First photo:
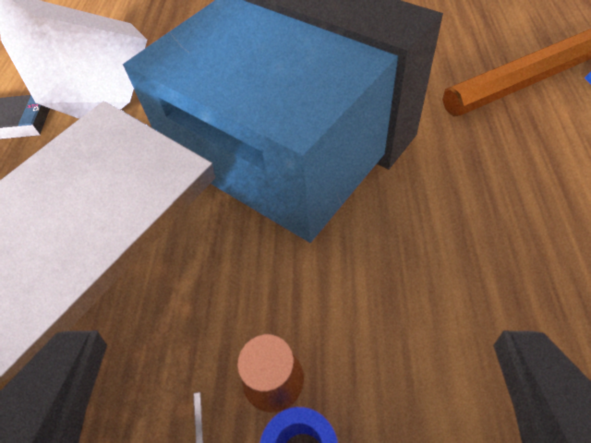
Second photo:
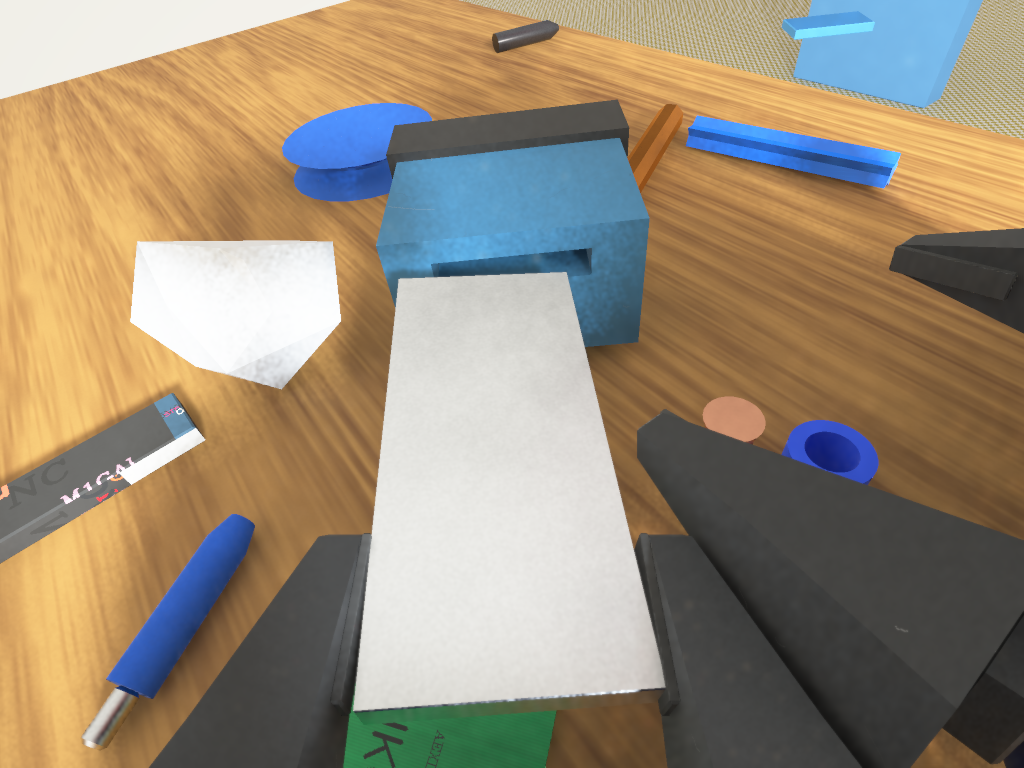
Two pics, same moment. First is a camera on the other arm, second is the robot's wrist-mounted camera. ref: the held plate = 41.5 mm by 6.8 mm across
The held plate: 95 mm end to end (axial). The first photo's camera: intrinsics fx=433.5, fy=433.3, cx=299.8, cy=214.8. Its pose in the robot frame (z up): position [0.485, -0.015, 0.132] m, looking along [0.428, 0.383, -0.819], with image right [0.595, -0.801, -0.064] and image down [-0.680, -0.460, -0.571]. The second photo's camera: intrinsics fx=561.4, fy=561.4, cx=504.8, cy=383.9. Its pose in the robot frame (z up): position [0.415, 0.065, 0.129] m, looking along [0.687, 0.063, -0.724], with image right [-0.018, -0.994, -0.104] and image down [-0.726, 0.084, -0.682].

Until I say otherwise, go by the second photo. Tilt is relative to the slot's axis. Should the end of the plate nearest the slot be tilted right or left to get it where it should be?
right
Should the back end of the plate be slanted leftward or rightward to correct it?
It should be slanted leftward.
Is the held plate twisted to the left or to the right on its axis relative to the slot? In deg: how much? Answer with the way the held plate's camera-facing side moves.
6° right
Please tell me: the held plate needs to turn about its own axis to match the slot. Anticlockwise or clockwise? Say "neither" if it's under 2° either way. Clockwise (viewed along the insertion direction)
anticlockwise
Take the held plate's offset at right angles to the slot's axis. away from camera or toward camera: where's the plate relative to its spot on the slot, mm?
toward camera, 4.0 mm
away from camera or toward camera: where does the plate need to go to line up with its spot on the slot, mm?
away from camera, 4.0 mm
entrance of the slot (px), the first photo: x=210, y=132
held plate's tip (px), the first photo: x=158, y=137
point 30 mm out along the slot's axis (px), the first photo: x=135, y=197
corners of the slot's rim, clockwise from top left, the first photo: x=157, y=96, x=262, y=151, x=266, y=171, x=166, y=117
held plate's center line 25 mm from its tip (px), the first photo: x=92, y=196
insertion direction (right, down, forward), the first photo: [0.60, -0.68, 0.43]
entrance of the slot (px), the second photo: x=512, y=269
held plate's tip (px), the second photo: x=483, y=286
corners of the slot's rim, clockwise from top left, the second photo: x=430, y=263, x=591, y=247, x=591, y=274, x=436, y=289
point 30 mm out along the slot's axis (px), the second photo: x=515, y=343
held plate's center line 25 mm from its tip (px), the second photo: x=488, y=354
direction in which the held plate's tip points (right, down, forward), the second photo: [-0.07, -0.72, 0.69]
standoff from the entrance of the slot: 12.8 mm
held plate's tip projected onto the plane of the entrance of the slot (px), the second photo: x=483, y=257
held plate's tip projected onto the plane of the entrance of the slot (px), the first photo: x=189, y=112
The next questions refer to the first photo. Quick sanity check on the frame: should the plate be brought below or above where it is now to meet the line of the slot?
Below
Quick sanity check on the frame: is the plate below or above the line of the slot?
Above
